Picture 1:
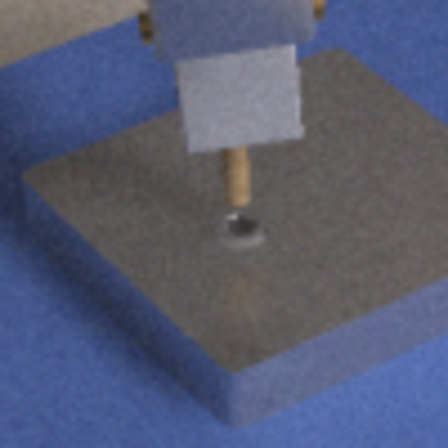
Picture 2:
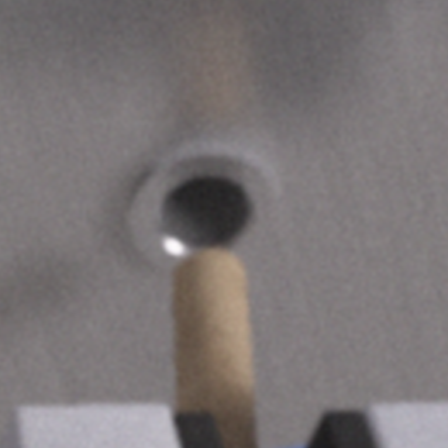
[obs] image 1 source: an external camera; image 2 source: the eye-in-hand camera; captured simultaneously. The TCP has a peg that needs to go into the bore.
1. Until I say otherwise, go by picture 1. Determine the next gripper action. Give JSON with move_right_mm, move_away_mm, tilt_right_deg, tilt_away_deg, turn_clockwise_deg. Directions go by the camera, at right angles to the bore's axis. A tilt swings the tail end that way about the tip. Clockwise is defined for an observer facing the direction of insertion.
{"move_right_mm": 0.5, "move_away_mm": 0.4, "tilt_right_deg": 2, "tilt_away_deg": 2, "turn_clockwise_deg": 0}
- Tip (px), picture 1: (236, 198)
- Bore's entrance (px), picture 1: (240, 224)
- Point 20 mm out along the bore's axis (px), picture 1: (237, 120)
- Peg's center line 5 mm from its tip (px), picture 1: (235, 173)
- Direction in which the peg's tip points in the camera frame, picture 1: [0.07, 0.69, 0.72]
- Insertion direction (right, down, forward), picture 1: [0.04, 0.71, 0.70]
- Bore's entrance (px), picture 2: (203, 216)
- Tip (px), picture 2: (208, 277)
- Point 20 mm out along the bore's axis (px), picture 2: (207, 431)
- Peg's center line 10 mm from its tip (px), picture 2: (214, 391)
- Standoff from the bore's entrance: 5.5 mm
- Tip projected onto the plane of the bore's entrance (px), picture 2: (207, 223)
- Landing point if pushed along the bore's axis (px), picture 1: (237, 225)
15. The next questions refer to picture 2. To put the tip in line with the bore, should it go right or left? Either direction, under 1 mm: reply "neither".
neither
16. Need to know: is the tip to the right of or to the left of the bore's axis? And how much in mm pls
Right, 0.2 mm
